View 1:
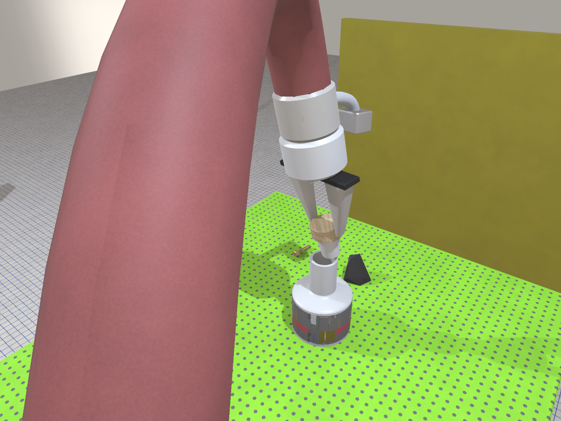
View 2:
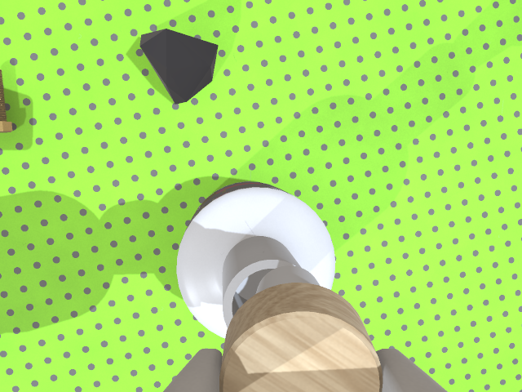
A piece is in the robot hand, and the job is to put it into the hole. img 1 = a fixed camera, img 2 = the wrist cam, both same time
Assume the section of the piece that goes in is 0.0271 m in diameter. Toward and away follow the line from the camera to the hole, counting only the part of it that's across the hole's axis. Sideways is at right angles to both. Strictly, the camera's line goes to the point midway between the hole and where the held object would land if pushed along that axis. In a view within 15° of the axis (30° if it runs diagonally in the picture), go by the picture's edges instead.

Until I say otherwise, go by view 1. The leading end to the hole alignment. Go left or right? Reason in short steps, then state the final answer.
Leading end at [330, 252], hole at [323, 258]
Gap along the axis ≈ 7.8 mm
Pushed straight in, it lands at [330, 258]
Its miss has a component of 6.8 px right
Scale that way ≈ 0.83 px/mm
Offset = 6.8 / 0.83 = 8.2 mm
Final answer: Left

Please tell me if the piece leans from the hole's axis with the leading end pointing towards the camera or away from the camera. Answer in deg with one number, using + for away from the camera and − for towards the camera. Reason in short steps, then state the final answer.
Leading end at [330, 252]
30 mm back along its center line: [327, 232]
If it were straight, that would be at [332, 232]
The difference has a component of 0.6 px towards the camera
At about 0.48 px/mm, that's 0.6 / 0.48 = 1.2 mm
Its back end leans asin(1.2 / 30) = 2° that way, so its leading end points away from the camera
Final answer: 2

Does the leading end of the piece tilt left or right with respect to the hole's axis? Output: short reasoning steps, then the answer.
Leading end at [330, 252]
30 mm back along its center line: [327, 232]
If it were straight, that would be at [332, 232]
The difference has a component of 4.5 px left
At about 0.86 px/mm, that's 4.5 / 0.86 = 5.2 mm
Its back end leans asin(5.2 / 30) = 10° that way, so its leading end points right
Final answer: Right
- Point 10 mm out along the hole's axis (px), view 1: [324, 251]
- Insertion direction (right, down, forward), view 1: [0.02, 0.86, 0.51]
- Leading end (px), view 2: [288, 295]
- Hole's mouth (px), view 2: [270, 306]
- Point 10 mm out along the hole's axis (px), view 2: [274, 317]
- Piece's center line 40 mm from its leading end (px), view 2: [299, 373]
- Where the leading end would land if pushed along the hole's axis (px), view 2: [285, 288]

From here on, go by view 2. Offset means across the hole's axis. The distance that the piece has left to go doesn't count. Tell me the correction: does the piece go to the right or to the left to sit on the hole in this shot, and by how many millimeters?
To the left, 7.1 millimeters

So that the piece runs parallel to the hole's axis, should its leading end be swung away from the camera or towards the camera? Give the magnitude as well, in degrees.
Away, 6 degrees

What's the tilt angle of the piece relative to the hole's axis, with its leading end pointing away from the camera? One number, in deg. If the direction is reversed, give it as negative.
-6
